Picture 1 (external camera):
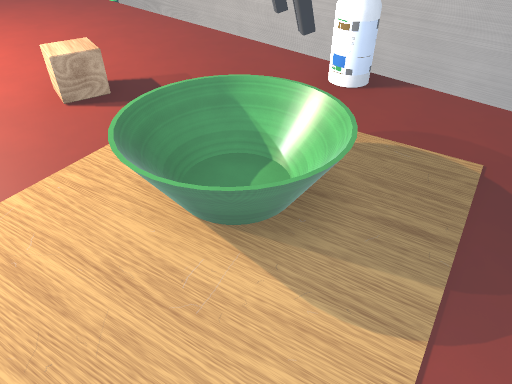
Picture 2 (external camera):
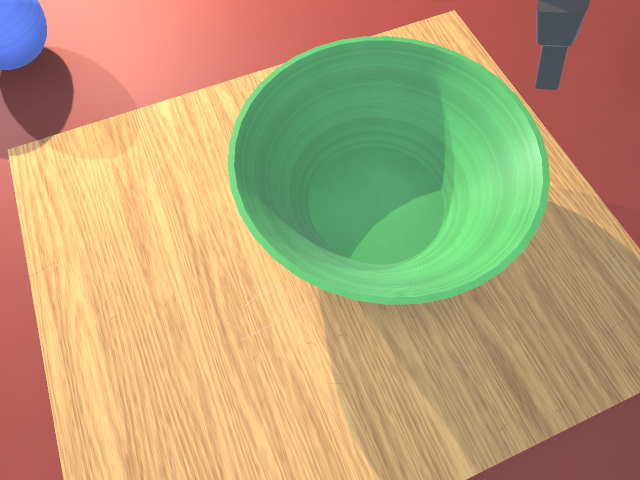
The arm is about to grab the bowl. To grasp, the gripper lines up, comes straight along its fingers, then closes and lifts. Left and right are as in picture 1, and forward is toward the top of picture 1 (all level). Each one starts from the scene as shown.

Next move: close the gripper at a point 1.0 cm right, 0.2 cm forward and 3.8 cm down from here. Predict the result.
The fingers miss it, and close on air.

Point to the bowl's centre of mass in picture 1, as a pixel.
[235, 158]

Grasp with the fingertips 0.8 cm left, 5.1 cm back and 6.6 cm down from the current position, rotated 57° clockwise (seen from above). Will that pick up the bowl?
No.
